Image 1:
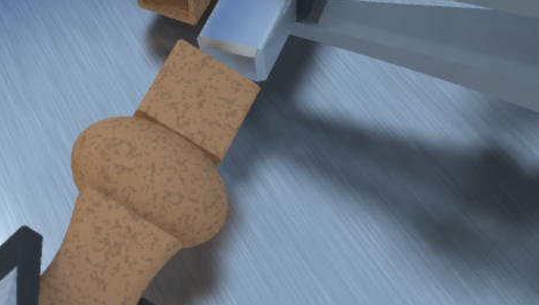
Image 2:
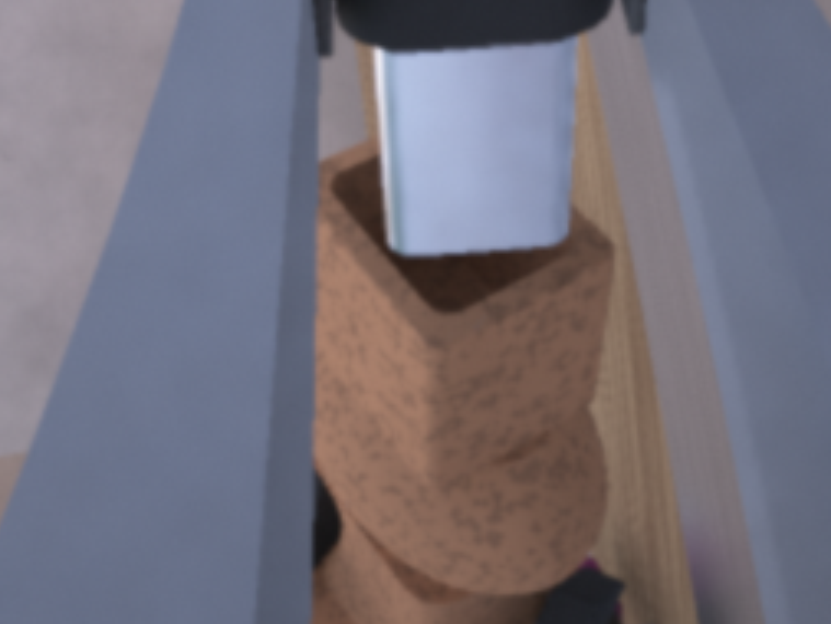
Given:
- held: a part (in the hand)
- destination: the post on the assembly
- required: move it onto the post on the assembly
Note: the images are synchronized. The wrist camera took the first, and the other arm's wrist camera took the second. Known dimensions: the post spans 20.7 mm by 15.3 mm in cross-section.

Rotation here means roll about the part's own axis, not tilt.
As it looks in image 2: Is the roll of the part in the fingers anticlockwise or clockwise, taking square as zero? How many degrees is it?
Clockwise, 25°
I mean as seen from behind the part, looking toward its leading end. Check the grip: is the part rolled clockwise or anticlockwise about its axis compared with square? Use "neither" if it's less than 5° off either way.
Anticlockwise
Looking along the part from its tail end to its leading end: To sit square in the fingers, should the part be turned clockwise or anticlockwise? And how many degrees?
Clockwise, 25°
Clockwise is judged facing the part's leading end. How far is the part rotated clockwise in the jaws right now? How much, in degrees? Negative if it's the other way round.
25
